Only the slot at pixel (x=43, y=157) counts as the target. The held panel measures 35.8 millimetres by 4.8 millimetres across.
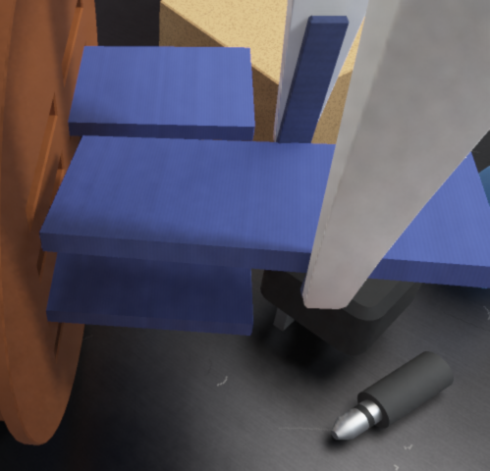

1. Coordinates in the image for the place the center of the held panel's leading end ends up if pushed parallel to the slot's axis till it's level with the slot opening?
[39, 187]
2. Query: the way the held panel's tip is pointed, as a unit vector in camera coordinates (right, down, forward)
[-0.96, -0.07, 0.26]
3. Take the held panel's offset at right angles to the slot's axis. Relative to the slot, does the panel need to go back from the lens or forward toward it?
Back from the lens, 3.4 mm.
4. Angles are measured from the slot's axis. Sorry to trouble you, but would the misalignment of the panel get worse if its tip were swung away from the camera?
Yes
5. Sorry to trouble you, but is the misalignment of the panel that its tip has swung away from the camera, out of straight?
Yes
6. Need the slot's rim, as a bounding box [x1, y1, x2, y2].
[26, 94, 57, 229]
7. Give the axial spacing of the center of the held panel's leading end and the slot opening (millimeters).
5.5
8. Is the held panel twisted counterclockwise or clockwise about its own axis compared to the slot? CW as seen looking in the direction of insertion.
clockwise
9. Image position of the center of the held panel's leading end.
[63, 188]
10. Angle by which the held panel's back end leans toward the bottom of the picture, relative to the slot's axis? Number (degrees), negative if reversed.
1
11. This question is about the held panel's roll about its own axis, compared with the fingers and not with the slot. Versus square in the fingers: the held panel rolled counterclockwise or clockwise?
clockwise
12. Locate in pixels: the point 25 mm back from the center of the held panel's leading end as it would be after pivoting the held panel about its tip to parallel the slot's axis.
[180, 193]
